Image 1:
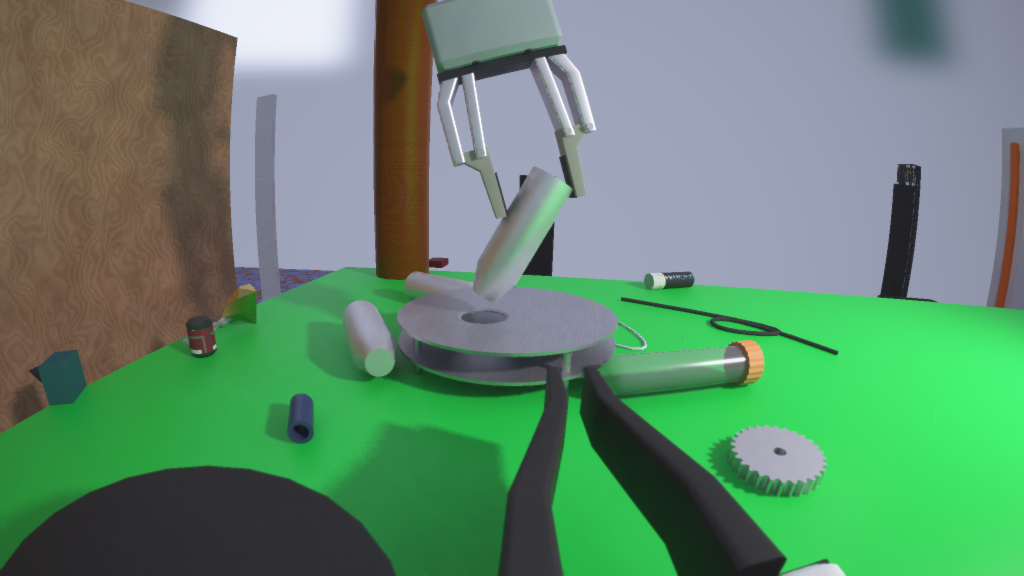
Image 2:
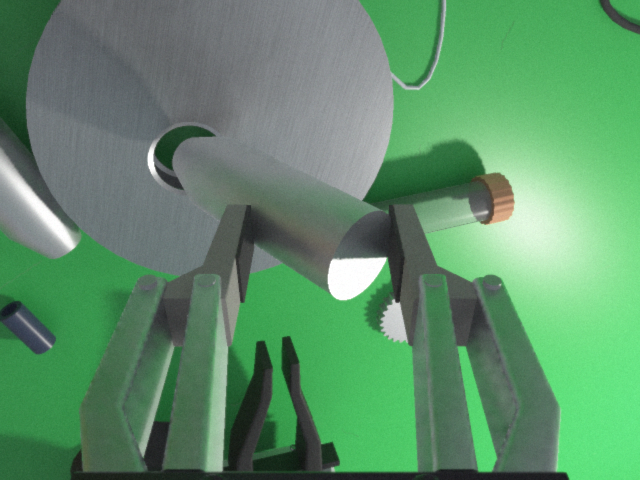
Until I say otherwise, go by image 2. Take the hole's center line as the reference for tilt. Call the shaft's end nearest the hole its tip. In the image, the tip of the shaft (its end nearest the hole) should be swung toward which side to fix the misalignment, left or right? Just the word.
right

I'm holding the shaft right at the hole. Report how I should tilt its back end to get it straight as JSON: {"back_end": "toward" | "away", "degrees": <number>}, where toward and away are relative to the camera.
{"back_end": "toward", "degrees": 3}

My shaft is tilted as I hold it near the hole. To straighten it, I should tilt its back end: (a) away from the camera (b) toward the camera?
b

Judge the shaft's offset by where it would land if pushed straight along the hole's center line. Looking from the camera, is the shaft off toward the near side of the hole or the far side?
Near side

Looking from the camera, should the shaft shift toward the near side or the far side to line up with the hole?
Far side
